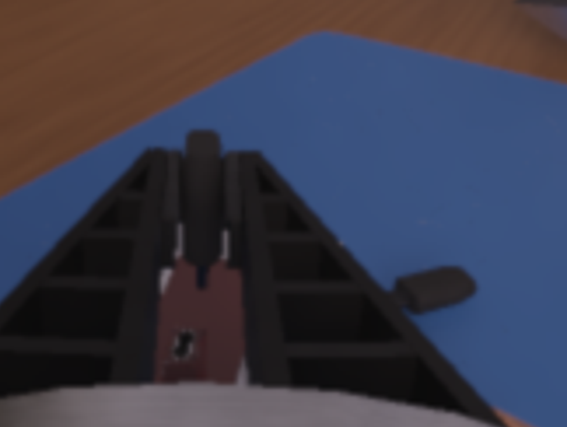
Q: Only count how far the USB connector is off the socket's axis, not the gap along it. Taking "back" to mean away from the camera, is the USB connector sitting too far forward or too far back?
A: too far back
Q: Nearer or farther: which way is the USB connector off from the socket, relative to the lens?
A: Farther
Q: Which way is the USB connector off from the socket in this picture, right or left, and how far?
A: Right, 3.7 mm
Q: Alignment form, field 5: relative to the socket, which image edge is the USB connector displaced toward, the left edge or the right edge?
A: Right edge
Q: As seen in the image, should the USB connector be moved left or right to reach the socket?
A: Left
